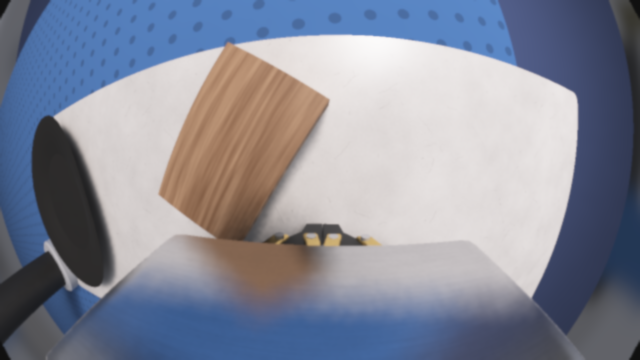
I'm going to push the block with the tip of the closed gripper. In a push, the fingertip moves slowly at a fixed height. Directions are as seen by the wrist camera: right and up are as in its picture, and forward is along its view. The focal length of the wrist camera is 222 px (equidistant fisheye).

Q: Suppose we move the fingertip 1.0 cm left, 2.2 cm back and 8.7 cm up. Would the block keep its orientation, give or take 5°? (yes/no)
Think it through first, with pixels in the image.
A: The push goes from (322, 236) to (303, 69).
In the image, it goes mostly up.
The center of mass is at (238, 148). Projected to the push's height, it's at (243, 146).
The push's line passes right of the center of mass.
Pushing up, right of the center of mass, turns it counterclockwise.
Answer: no
